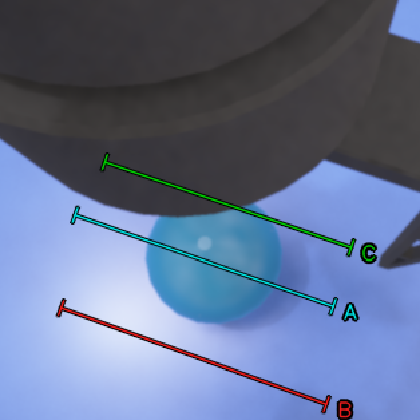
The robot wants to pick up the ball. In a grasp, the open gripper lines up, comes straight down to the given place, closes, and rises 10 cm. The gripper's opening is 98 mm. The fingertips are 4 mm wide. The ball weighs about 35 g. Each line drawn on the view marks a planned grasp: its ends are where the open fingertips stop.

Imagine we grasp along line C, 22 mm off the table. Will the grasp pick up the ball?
No
